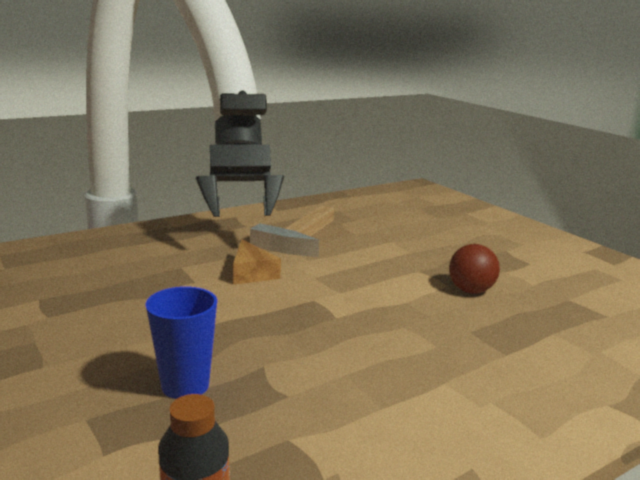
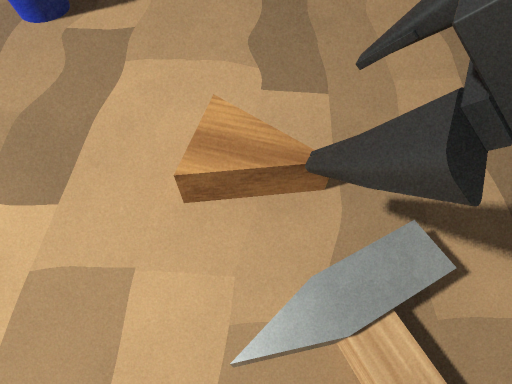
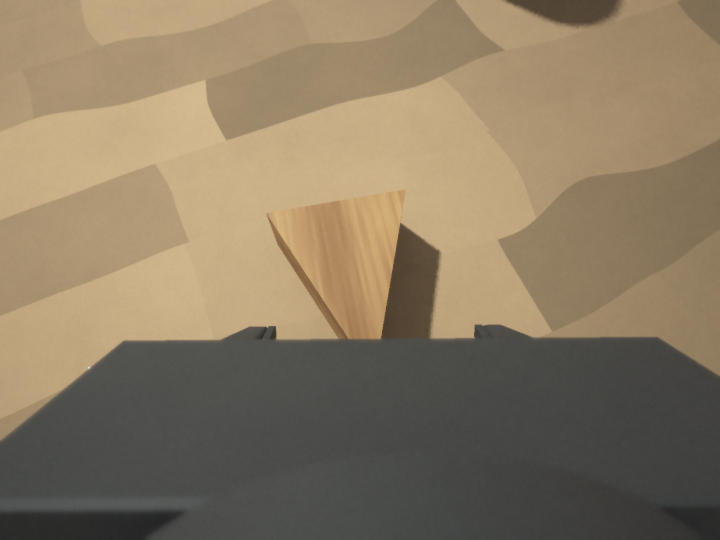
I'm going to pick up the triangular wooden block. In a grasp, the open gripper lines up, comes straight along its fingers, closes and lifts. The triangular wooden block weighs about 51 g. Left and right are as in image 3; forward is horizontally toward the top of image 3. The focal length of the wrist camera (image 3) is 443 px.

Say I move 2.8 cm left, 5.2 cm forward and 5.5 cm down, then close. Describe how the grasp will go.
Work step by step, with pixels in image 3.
Open fingertips: (246, 260) and (377, 259)
Their height above the table: 1.4 cm
Way in: a finger hits the triangular wooden block at (384, 277).
Answer: A finger hits the triangular wooden block on the way in.
